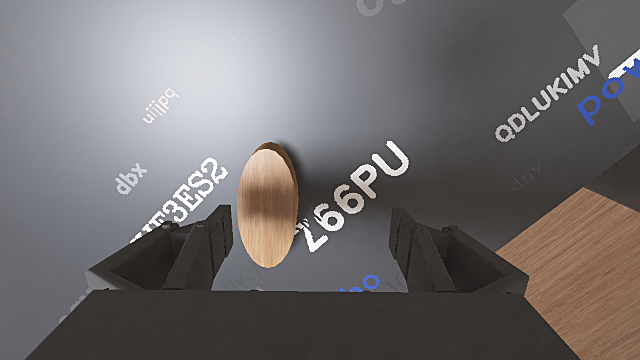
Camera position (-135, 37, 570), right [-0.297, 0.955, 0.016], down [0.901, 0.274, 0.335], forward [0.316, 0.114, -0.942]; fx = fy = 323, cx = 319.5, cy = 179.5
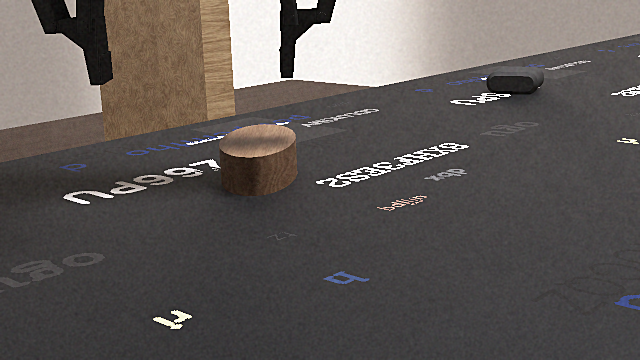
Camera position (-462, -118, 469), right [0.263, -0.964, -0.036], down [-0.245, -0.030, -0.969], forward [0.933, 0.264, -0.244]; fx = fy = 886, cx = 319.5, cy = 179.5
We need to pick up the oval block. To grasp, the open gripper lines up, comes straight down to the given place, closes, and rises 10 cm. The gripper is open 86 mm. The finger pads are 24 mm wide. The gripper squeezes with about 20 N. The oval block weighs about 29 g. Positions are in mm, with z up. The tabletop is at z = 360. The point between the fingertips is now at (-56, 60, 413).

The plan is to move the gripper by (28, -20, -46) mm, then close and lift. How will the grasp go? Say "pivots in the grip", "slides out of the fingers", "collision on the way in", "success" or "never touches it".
success

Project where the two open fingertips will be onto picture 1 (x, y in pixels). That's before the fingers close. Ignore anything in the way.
(211, 221) and (335, 222)
